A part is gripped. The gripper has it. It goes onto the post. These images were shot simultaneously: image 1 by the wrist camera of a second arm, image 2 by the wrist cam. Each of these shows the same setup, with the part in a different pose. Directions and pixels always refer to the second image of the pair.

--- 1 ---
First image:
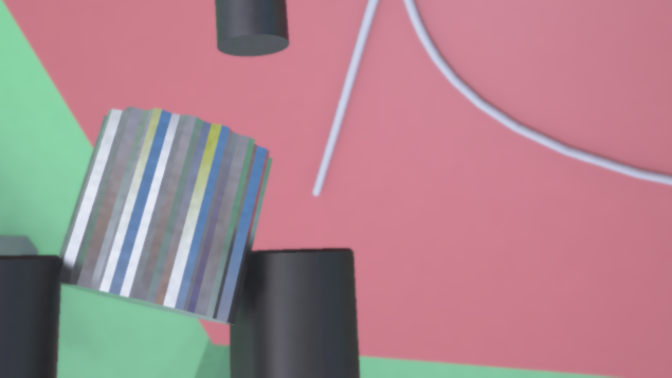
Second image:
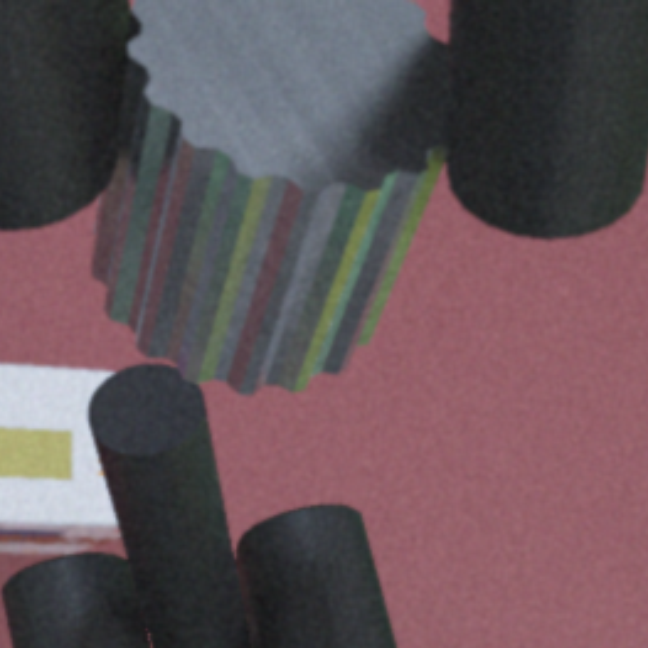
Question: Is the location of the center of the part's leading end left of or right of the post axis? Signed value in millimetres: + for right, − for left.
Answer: 8.3
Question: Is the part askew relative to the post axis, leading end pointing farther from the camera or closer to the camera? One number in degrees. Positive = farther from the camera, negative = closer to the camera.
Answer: 6

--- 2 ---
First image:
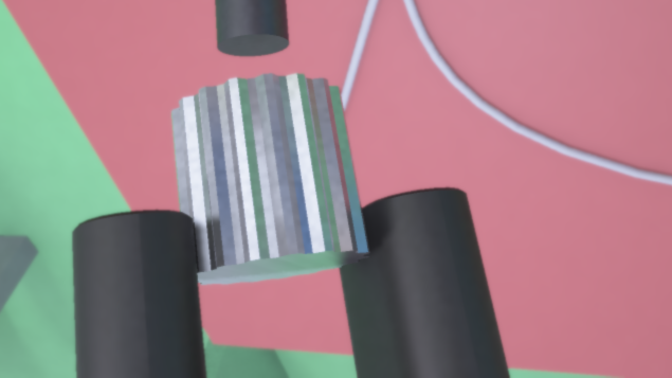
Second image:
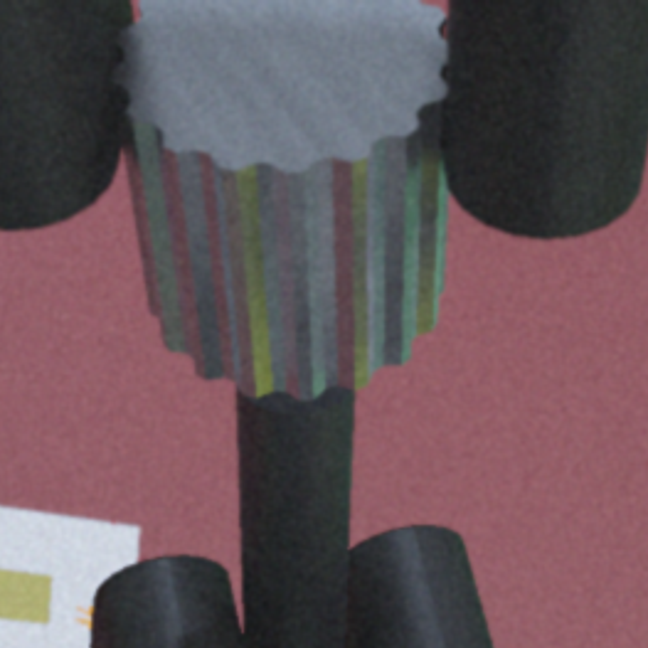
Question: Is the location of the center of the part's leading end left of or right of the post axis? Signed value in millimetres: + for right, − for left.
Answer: 0.0
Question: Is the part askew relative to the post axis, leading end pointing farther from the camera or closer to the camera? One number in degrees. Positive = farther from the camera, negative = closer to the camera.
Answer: 8

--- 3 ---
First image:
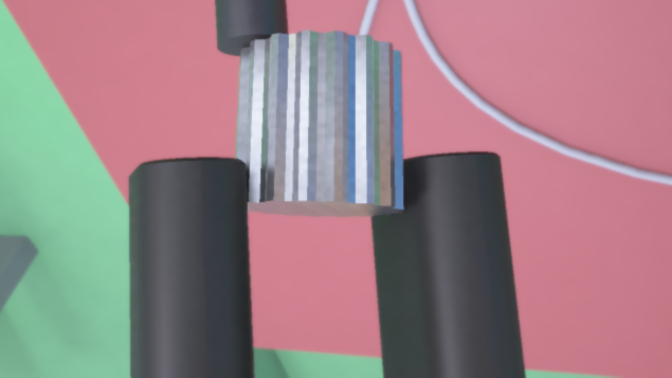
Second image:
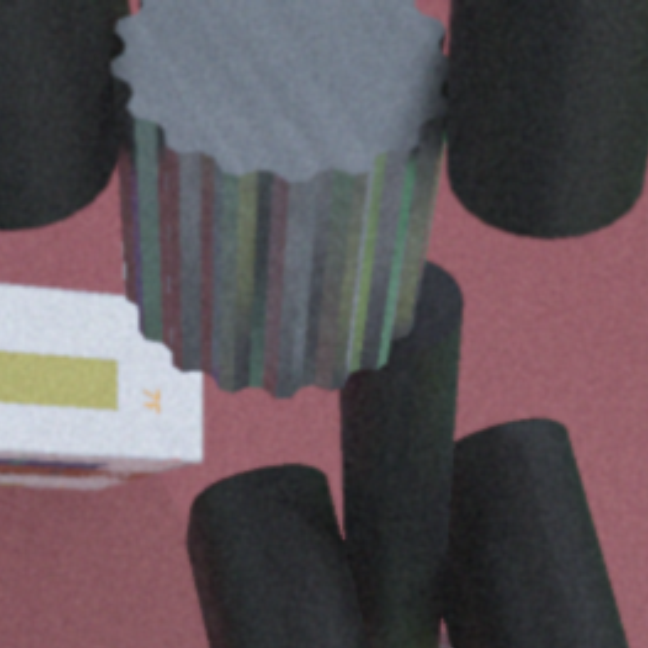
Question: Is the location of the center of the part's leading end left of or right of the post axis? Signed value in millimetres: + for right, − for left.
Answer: -8.8
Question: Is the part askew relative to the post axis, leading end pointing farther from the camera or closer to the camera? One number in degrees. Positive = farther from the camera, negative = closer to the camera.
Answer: 0

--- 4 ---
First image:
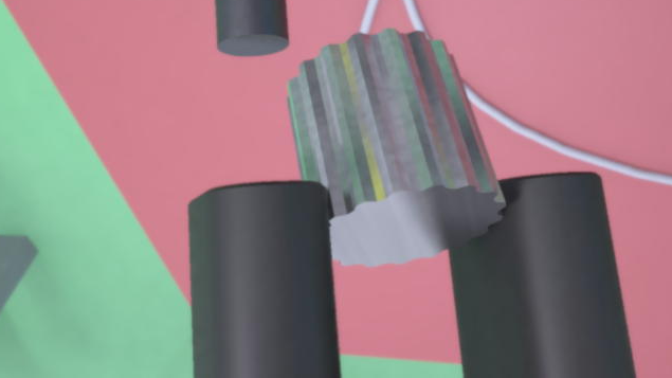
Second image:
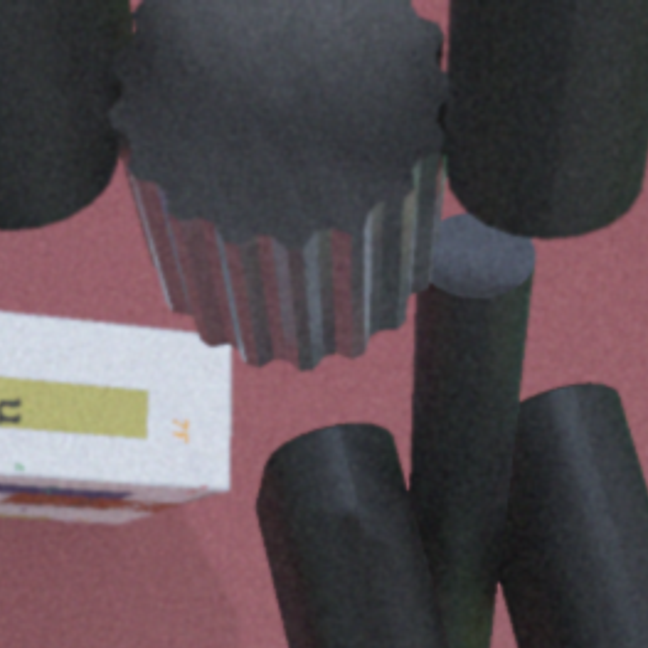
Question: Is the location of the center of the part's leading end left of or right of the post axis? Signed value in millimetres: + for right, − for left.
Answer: -13.2
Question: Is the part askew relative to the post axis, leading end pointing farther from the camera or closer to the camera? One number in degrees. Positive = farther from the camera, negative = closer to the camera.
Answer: 21

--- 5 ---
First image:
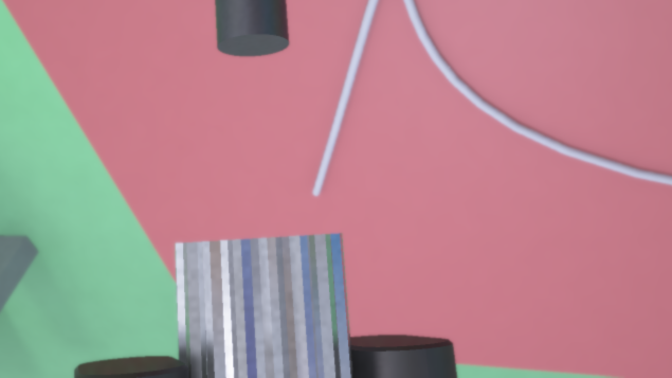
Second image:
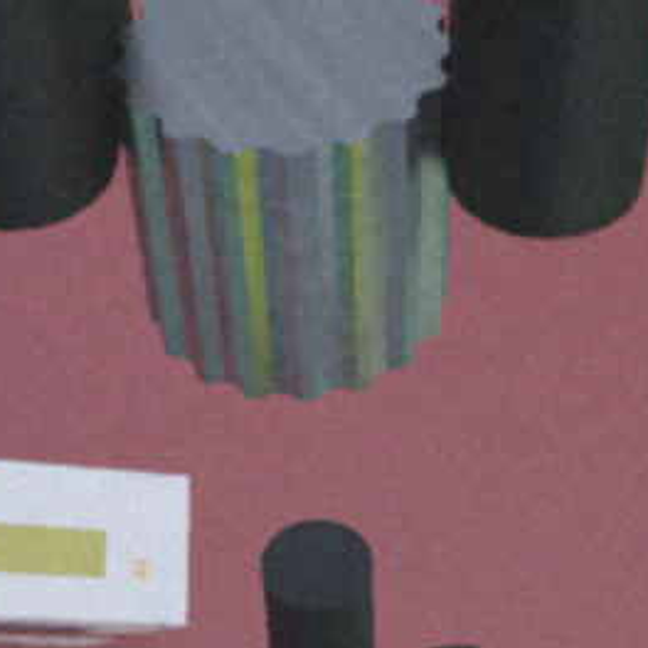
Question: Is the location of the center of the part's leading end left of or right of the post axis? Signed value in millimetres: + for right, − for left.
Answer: -0.3
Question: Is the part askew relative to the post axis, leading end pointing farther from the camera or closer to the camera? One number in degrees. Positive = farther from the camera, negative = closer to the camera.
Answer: -2

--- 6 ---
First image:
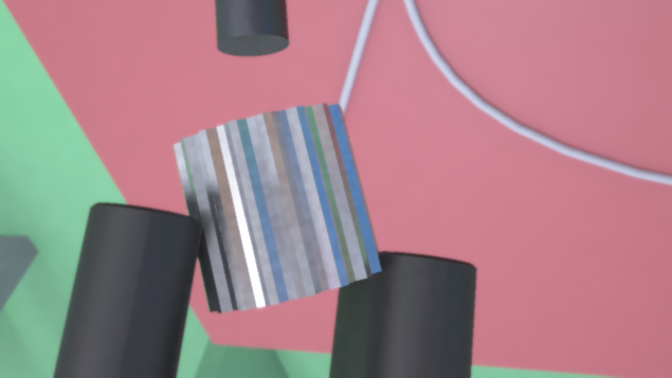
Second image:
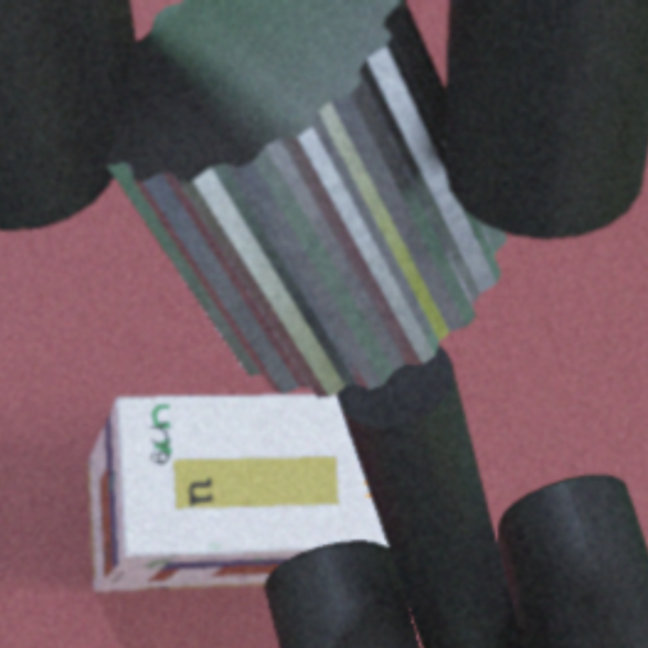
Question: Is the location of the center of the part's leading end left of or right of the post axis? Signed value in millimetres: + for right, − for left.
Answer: 0.0
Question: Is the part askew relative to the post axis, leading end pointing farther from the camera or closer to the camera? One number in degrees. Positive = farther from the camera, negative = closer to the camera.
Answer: -4
